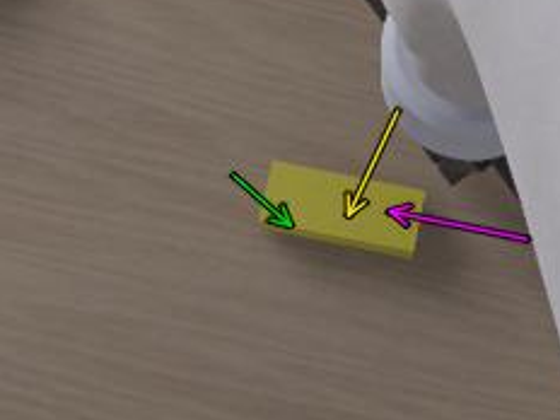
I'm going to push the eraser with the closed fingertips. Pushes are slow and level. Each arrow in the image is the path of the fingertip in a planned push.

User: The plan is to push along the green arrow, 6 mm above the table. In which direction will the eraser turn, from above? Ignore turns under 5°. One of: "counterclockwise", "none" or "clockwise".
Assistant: counterclockwise
